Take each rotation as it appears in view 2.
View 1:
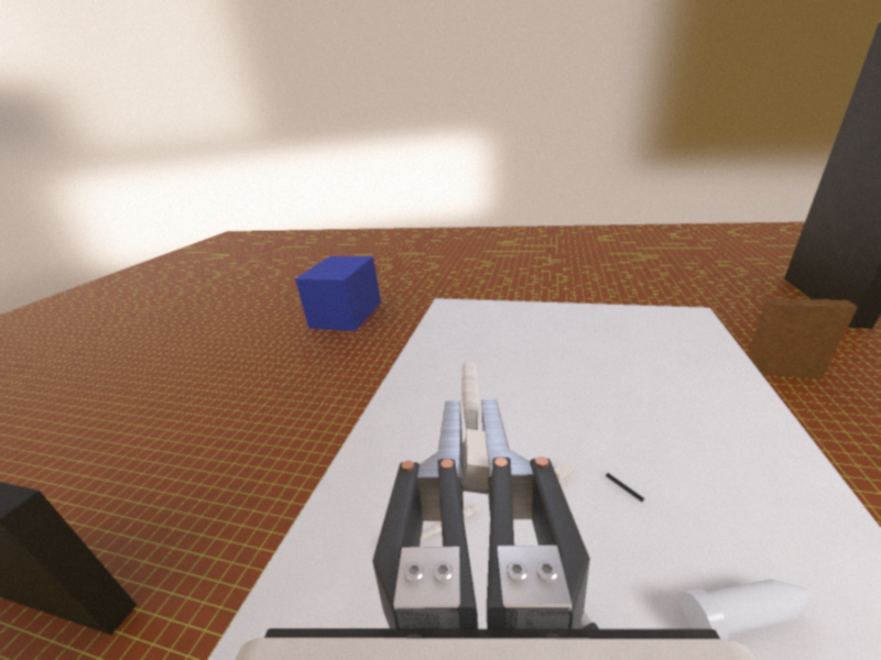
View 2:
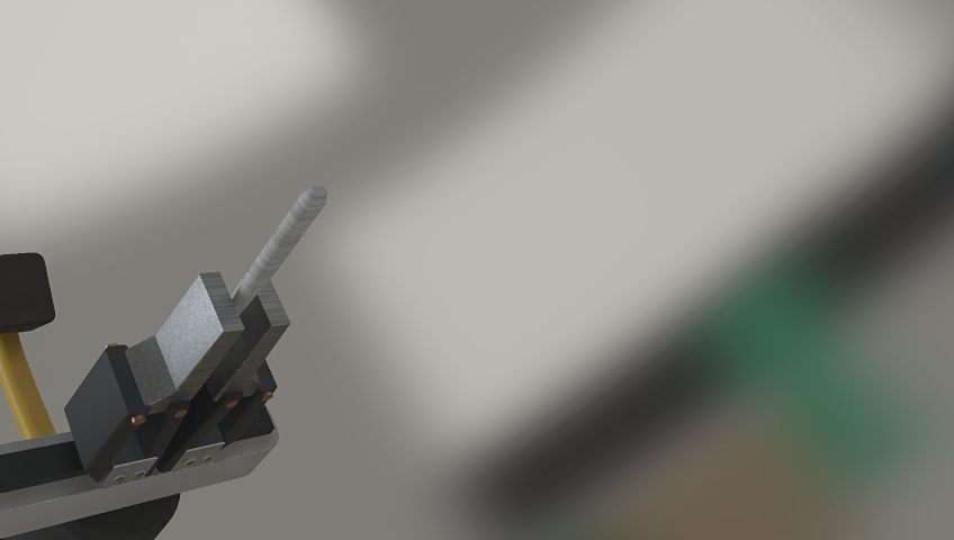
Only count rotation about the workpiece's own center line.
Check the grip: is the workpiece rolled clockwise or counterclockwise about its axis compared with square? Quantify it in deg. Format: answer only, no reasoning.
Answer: 12° counterclockwise
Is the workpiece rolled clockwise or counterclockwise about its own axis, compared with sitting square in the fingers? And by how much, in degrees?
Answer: 12° counterclockwise
